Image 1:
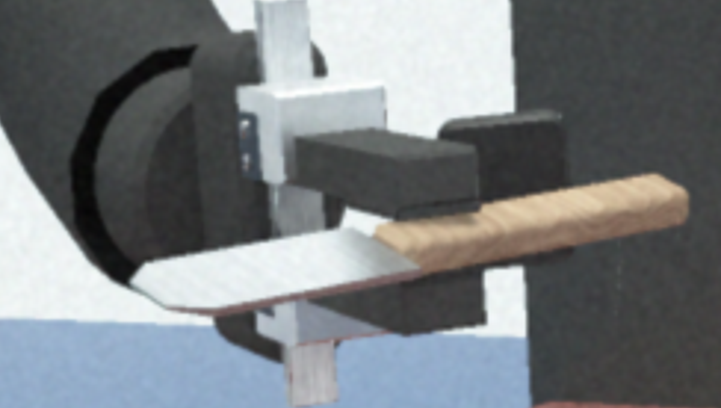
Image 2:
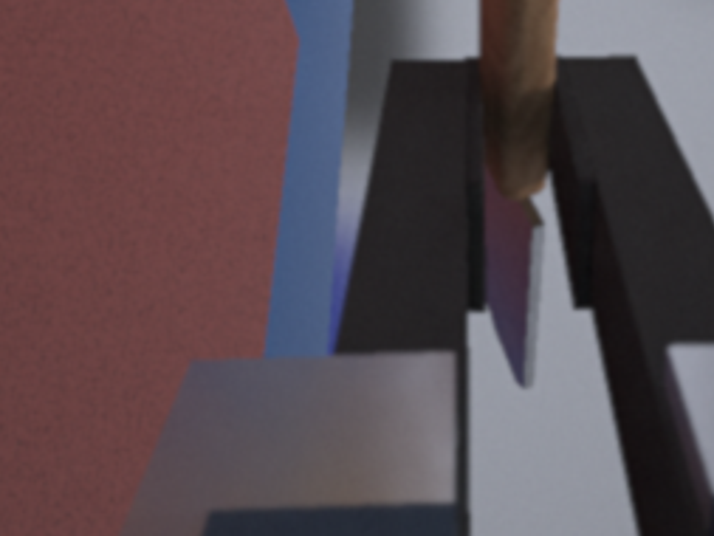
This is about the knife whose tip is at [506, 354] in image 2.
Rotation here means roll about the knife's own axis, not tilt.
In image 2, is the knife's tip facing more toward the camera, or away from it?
Away

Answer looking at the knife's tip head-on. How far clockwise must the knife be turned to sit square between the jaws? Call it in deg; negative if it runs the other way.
-19

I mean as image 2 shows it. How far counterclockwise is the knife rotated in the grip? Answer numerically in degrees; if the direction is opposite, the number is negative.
19
